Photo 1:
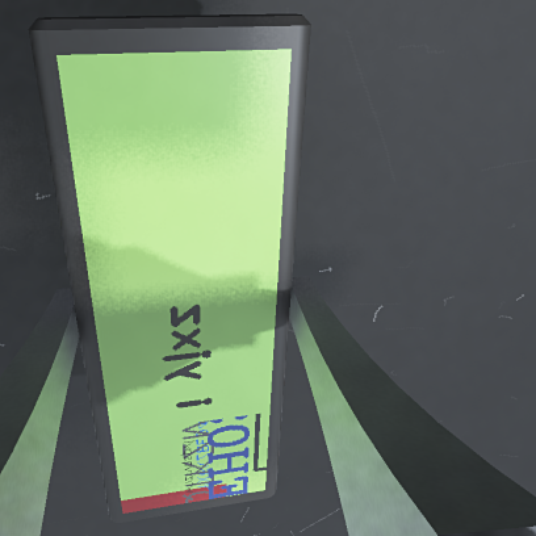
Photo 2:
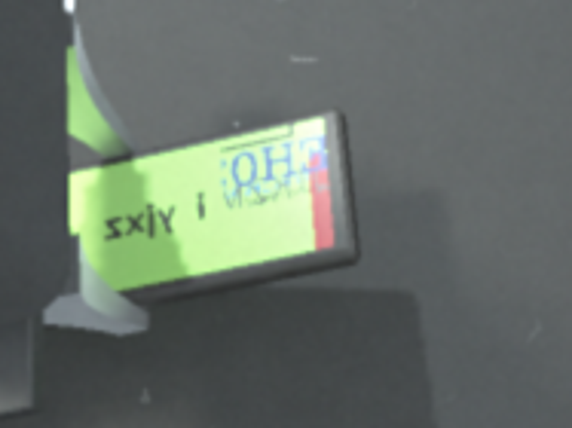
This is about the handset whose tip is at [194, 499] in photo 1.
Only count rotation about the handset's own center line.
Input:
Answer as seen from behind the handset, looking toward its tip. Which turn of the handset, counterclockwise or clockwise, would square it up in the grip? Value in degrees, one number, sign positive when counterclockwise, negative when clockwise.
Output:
-5

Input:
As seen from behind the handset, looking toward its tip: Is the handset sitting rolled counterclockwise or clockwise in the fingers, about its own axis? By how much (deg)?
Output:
Counterclockwise, 5 degrees
